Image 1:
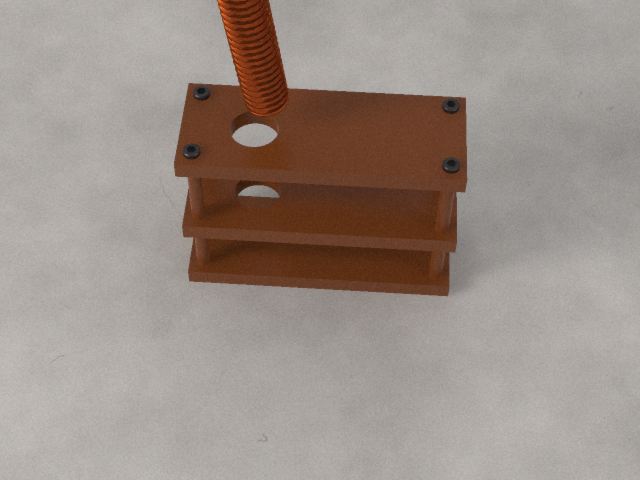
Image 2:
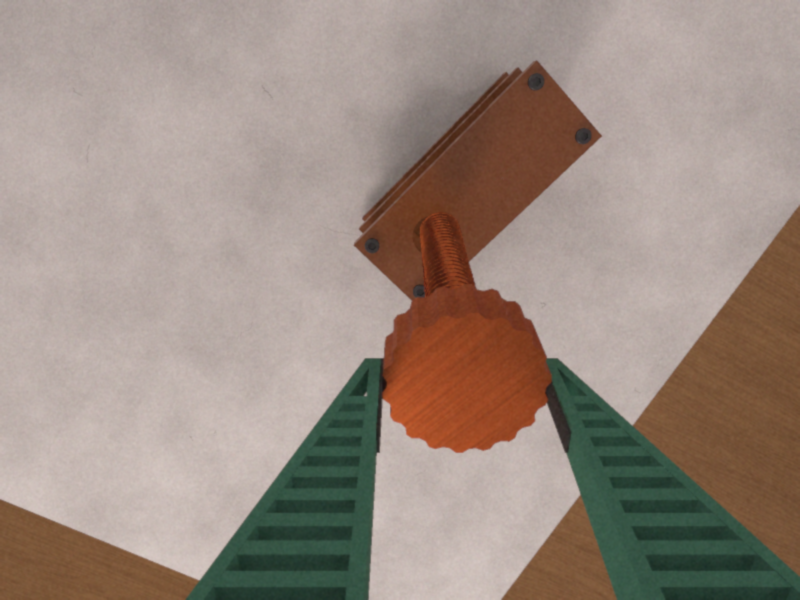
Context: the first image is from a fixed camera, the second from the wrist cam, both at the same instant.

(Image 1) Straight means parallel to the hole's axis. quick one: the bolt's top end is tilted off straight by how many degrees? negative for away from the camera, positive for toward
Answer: +5°
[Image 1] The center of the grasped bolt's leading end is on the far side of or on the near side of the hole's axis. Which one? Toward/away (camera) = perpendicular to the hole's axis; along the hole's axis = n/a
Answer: far side
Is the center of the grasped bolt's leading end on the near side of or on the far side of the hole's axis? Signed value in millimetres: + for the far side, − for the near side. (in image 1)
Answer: 1.6
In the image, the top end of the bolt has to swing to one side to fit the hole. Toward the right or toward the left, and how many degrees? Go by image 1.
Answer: Toward the right, 7°
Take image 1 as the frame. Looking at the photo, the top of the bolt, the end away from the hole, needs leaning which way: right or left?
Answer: right
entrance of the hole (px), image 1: [254, 128]
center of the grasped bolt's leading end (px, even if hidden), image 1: [267, 100]
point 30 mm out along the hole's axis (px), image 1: [251, 66]
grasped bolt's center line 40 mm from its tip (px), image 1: [247, 20]
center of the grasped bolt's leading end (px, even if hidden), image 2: [440, 230]
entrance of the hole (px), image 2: [433, 236]
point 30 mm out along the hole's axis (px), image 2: [438, 253]
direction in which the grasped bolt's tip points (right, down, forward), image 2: [0.00, -0.45, 0.89]
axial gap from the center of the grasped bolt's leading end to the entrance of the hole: 12.4 mm
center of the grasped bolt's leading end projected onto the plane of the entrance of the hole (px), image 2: [437, 224]
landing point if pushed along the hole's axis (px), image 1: [268, 124]
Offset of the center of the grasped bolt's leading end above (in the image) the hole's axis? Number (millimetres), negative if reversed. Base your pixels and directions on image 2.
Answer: 4.8
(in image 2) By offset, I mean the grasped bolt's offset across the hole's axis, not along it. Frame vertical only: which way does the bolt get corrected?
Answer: Toward the bottom
